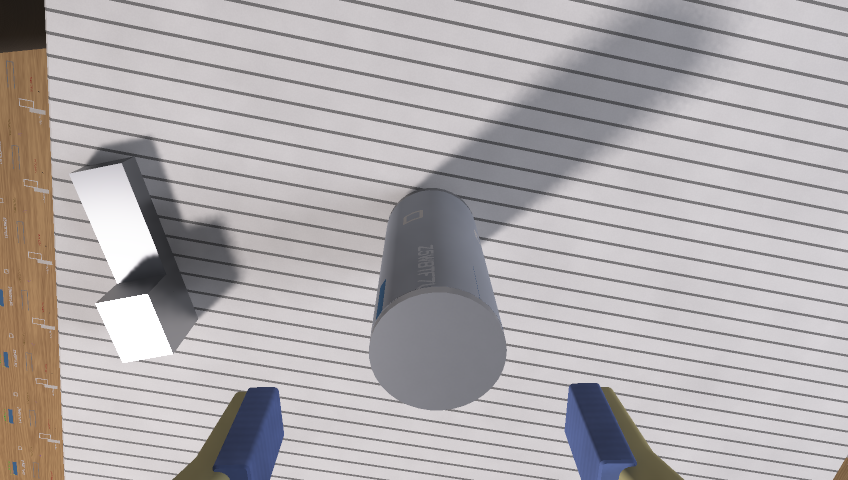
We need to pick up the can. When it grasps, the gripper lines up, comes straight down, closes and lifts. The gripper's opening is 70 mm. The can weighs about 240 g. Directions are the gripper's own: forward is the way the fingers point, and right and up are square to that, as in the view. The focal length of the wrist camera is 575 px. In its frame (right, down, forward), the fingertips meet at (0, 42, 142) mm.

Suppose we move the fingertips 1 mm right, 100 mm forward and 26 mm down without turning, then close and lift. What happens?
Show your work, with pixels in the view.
Open fingertips: (343, 310) and (508, 308)
Their height above the table: 107 mm
Way in: clear.
The fingers overlap it by 27 mm from their tips.
Width at the pads: 53 mm
Once gripped, the pads press on it head-on.
Weight: about 240 g
Center of mass: (433, 278), 5 mm horizontally from the middle of where it's gripped
The pads can hold that.
Answer: It's held firmly, and lifts cleanly.

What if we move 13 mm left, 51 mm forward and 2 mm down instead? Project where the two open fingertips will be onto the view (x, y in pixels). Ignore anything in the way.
(276, 316) and (488, 313)

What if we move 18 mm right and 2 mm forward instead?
(356, 406) and (637, 403)

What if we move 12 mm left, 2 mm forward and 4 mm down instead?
(236, 421) and (514, 417)
